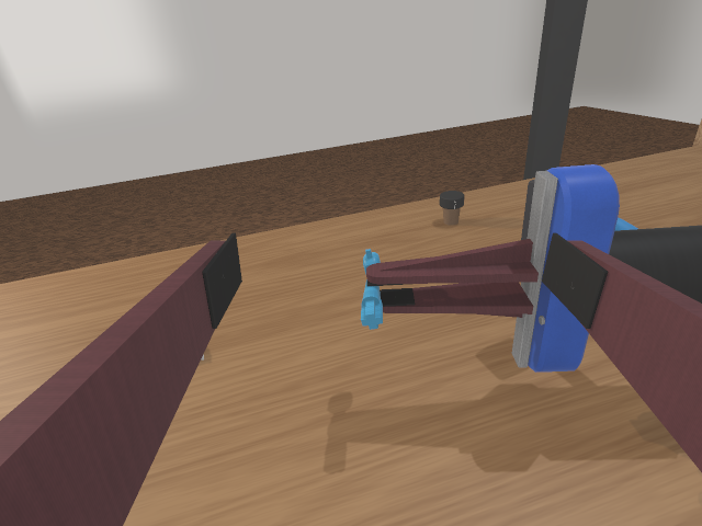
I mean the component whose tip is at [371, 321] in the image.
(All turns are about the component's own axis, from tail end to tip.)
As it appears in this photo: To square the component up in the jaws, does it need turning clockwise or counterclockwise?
Clockwise
